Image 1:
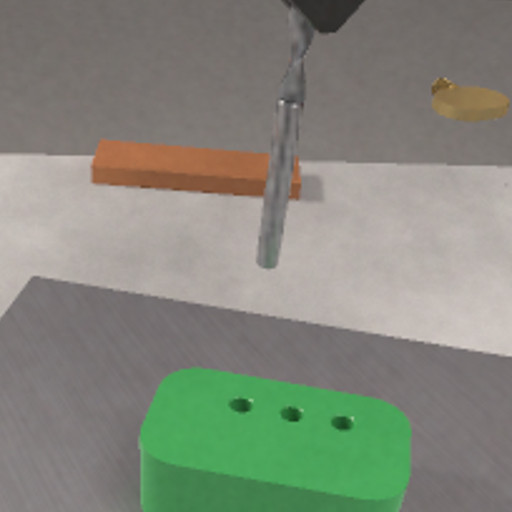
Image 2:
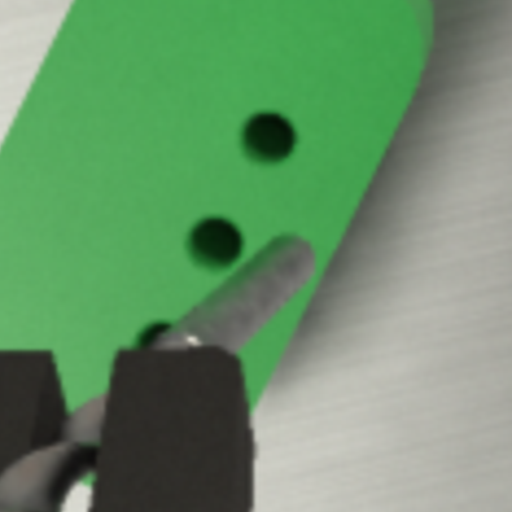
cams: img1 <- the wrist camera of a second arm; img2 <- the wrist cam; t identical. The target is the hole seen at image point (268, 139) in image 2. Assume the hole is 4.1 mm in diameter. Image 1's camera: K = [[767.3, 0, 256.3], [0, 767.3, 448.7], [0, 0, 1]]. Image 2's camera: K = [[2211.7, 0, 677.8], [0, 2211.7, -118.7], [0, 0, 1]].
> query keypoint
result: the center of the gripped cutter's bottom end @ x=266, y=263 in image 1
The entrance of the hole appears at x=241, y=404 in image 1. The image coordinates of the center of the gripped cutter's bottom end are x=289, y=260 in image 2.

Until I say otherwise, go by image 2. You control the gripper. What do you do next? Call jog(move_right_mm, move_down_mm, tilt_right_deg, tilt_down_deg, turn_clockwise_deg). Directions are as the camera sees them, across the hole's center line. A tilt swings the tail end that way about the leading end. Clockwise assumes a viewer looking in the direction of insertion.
jog(-4.7, -3.7, 6, 1, 0)
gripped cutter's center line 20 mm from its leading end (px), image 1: x=283, y=149
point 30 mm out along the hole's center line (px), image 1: x=256, y=255
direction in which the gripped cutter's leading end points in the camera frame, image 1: [-0.11, 0.65, 0.75]
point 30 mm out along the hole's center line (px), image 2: x=207, y=219
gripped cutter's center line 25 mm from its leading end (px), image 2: x=186, y=357
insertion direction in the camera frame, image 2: [-0.05, -0.06, 1.00]
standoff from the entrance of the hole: 25.5 mm
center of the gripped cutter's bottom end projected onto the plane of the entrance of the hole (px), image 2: x=329, y=186
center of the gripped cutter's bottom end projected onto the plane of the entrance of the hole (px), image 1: x=253, y=385

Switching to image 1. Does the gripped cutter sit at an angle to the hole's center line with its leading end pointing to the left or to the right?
left
